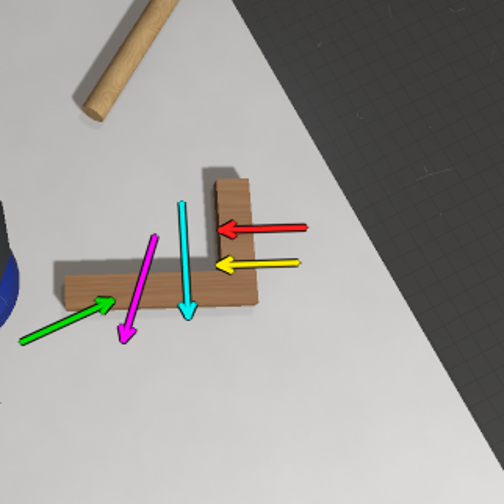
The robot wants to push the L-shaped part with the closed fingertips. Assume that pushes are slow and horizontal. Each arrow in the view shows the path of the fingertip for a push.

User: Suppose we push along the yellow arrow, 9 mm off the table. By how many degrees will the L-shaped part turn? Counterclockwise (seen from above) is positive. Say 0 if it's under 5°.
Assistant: 0
